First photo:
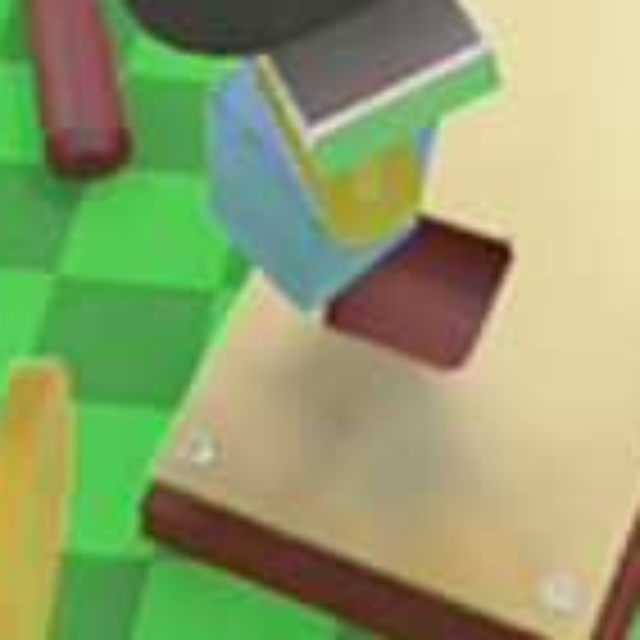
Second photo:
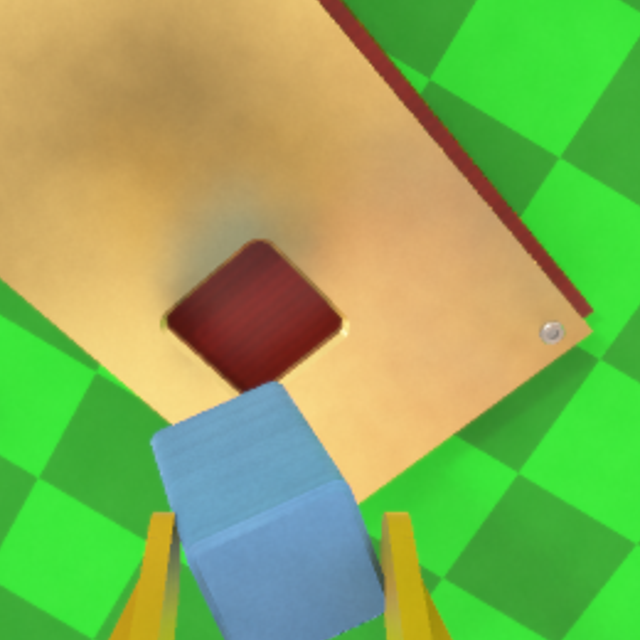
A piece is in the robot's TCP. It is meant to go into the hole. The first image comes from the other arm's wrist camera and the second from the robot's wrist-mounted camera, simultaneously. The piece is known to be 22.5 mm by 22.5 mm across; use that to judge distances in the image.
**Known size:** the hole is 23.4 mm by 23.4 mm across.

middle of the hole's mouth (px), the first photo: (417, 280)
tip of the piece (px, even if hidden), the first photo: (310, 216)
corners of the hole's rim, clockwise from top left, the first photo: (379, 194), (517, 240), (458, 371), (315, 320)
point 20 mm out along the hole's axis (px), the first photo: (403, 212)
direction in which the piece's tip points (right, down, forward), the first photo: [-0.08, 0.50, 0.86]
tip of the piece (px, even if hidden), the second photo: (238, 461)
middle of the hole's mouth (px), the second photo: (255, 326)
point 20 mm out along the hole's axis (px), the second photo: (263, 386)
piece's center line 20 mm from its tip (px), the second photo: (267, 525)
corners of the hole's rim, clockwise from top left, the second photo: (159, 324), (261, 237), (350, 327), (250, 407)
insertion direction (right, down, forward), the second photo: [-0.08, -0.49, 0.87]
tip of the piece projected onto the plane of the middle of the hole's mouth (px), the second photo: (232, 388)
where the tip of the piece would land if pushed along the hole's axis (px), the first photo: (332, 291)
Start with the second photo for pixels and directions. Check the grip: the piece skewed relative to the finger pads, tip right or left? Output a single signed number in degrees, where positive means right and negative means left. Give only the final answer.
-14
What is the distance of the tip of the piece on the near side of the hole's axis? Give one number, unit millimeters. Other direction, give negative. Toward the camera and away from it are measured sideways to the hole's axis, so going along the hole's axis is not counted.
-12.0
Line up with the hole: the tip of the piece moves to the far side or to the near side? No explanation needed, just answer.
near side
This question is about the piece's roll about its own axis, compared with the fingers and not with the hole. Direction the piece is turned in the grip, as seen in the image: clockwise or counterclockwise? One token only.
counterclockwise
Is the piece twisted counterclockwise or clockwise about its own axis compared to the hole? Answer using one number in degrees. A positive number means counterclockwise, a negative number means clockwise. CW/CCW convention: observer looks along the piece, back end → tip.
-23
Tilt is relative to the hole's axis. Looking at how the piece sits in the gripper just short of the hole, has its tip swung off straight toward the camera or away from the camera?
Its tip has swung 8° away from the camera.
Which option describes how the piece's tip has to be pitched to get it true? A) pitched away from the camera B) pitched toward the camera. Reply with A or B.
B
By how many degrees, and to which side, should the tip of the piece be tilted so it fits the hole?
10° to the right
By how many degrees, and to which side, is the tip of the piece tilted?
10° to the left
